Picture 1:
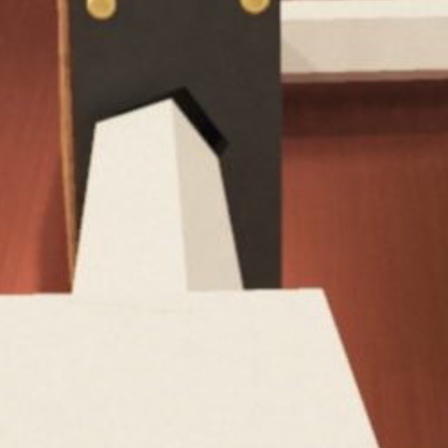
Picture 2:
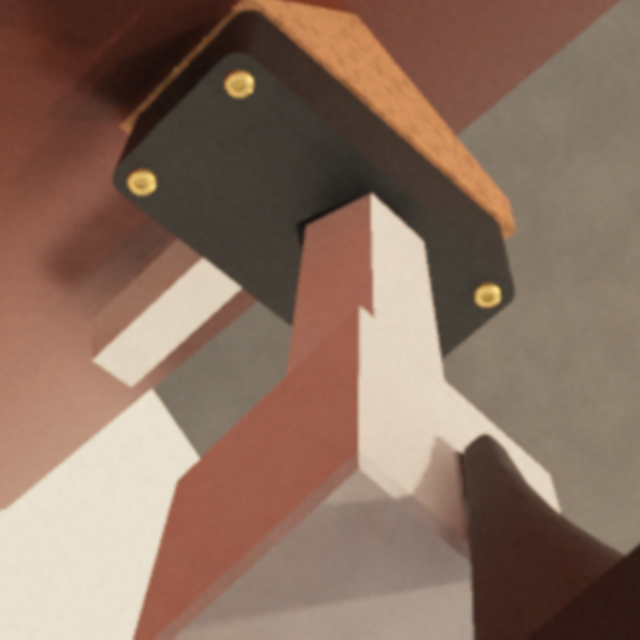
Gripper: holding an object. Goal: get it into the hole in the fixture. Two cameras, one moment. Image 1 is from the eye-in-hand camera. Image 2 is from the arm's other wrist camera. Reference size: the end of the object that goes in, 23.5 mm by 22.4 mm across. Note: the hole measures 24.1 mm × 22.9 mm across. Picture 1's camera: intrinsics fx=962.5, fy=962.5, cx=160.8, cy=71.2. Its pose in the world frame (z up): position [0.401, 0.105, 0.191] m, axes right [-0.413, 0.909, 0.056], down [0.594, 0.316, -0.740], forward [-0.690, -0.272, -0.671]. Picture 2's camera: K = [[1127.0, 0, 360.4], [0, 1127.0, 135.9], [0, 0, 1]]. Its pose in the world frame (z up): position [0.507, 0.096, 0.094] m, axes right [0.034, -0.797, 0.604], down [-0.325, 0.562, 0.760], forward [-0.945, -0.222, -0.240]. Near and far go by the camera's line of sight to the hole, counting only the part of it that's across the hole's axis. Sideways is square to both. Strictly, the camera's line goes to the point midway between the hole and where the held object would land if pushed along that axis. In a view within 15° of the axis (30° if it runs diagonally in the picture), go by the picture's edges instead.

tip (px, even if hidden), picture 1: [151, 157]
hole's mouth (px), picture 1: [166, 147]
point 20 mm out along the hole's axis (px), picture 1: [182, 174]
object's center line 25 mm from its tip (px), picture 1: [152, 212]
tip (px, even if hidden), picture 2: [362, 249]
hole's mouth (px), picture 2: [350, 247]
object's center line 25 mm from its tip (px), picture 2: [362, 300]
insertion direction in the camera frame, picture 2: [0.00, -0.43, 0.90]
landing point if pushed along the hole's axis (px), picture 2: [362, 235]
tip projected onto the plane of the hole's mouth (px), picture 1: [147, 150]

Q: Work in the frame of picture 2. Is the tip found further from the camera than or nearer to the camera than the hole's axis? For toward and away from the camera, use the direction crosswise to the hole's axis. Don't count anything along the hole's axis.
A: nearer

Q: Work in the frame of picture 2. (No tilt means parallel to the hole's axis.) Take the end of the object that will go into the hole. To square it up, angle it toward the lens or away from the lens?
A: Toward the lens

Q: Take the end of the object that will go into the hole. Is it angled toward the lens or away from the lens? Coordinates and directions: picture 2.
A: Away from the lens

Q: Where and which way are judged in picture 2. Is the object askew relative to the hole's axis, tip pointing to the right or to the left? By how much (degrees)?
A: 0°

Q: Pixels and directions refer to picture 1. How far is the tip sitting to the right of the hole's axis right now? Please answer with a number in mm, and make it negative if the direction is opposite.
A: -3.4
